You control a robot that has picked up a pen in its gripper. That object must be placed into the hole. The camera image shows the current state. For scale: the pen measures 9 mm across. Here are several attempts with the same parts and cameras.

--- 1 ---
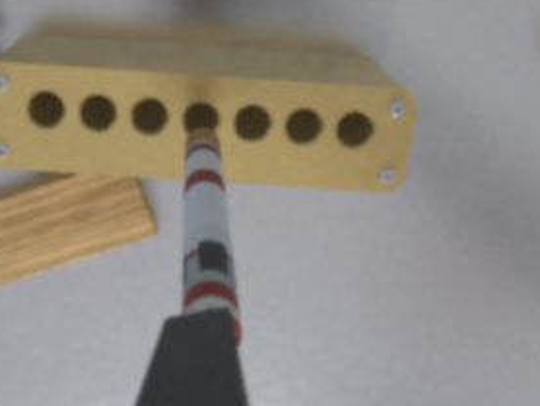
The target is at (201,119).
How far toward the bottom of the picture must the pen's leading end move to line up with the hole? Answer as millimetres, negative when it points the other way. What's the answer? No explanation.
-0.1
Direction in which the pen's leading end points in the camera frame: [0.00, -0.35, 0.93]
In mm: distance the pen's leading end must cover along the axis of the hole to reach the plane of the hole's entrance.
Unclear when looking along the axis: roughly 20 to 47 mm. A look from the side would settle it.

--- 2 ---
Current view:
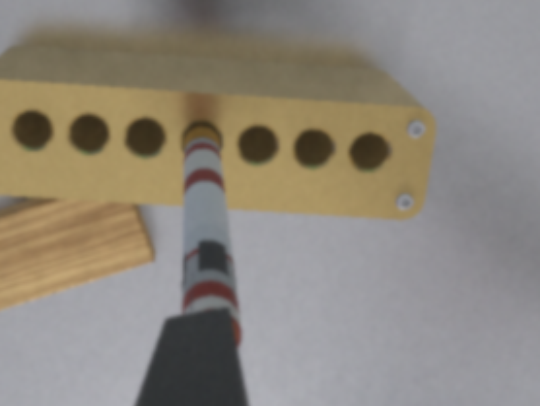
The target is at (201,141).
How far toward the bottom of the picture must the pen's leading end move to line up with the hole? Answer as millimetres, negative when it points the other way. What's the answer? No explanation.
0.0
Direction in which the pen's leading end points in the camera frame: [0.00, -0.36, 0.93]
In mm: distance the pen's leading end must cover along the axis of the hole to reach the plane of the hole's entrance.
Unclear when looking along the axis: roughly 0 to 22 mm. A look from the side would settle it.

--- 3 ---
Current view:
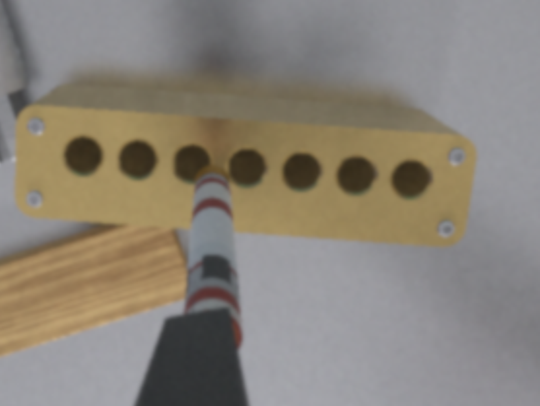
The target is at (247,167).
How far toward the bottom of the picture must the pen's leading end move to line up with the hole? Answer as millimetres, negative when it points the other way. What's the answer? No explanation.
-2.5
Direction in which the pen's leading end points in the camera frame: [0.02, -0.27, 0.96]
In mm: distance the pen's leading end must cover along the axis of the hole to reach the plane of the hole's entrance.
Unclear when looking along the axis: roughly 1 to 27 mm. A look from the side would settle it.

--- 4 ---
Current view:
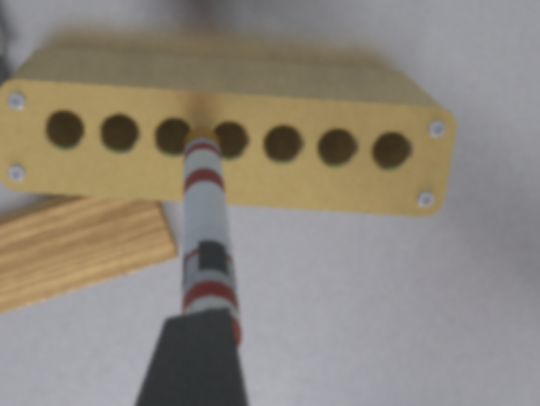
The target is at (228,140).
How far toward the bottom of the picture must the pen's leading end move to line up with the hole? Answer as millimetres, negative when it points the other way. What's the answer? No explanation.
1.7
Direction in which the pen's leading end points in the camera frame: [0.00, -0.36, 0.93]
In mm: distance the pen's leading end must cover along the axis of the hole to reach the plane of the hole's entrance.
Unclear when looking along the axis: roughly 3 to 30 mm. A look from the side would settle it.

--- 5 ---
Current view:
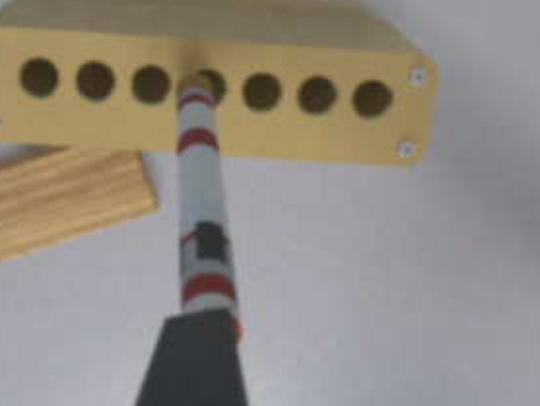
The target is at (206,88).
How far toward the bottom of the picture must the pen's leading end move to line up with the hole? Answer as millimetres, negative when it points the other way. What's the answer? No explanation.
2.5
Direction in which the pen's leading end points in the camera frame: [-0.02, -0.47, 0.88]
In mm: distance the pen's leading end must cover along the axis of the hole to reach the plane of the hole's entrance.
Unclear when looking along the axis: roughly 5 to 31 mm. A look from the side would settle it.

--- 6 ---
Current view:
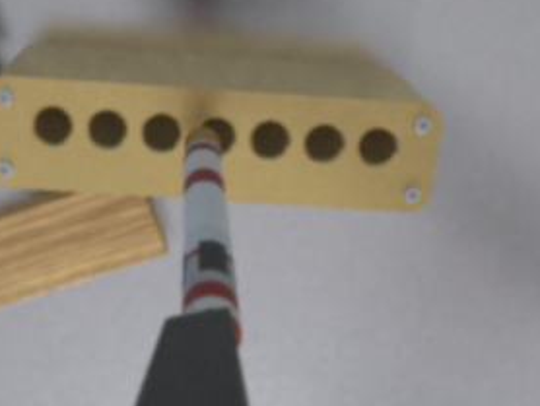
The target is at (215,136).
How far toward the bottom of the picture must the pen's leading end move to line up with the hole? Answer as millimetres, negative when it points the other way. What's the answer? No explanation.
1.1
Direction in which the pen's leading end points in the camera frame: [0.00, -0.36, 0.93]
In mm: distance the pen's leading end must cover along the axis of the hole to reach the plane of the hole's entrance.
Unclear when looking along the axis: roughly 5 to 32 mm. A look from the side would settle it.
